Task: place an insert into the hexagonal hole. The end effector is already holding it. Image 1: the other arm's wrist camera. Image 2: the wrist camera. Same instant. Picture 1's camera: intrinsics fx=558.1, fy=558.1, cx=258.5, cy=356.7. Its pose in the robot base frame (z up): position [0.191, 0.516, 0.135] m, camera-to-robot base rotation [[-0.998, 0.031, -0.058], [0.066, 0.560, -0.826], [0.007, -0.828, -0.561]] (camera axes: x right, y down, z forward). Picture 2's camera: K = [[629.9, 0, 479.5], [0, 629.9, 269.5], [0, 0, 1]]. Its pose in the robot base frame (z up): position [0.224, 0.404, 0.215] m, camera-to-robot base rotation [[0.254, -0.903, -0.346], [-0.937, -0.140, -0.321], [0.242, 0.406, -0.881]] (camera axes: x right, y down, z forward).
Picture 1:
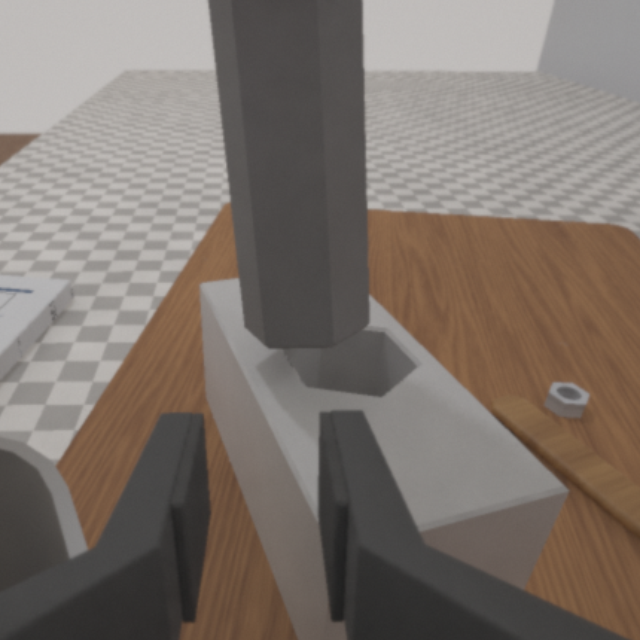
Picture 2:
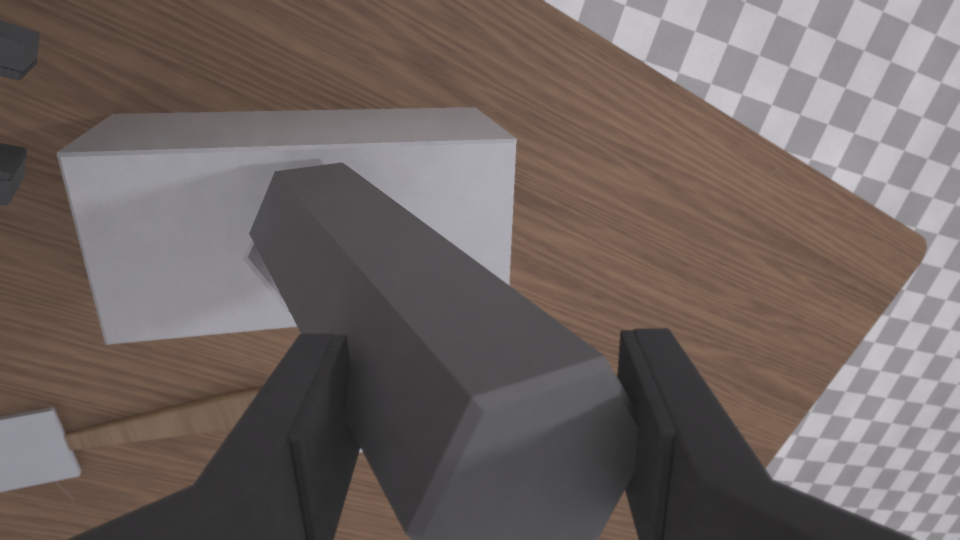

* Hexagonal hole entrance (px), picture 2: (318, 253)
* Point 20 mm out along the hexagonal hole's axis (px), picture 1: (356, 289)
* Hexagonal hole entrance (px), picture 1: (349, 355)
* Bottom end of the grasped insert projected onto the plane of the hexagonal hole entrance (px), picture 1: (303, 362)
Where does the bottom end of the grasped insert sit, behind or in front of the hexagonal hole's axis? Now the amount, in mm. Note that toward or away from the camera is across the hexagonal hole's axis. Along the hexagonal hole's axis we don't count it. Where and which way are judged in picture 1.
5.7 mm in front
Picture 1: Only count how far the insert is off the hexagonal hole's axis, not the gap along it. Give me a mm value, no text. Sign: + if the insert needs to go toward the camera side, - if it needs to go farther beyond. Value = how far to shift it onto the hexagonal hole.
-5.7
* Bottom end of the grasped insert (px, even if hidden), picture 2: (315, 220)
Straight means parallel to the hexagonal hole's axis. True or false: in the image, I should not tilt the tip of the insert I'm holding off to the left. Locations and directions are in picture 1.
False
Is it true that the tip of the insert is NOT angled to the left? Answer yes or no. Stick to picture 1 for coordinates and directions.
yes
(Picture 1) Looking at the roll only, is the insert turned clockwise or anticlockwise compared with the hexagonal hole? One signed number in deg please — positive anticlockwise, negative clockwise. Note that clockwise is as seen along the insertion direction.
2
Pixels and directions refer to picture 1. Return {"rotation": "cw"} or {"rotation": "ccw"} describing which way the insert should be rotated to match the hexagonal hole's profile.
{"rotation": "cw"}
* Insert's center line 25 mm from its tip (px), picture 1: (299, 232)
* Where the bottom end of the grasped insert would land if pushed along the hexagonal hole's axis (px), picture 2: (315, 207)
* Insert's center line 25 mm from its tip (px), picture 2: (343, 252)
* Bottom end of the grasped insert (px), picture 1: (306, 329)
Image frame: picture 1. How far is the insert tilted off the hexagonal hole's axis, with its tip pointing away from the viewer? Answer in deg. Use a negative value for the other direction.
-11
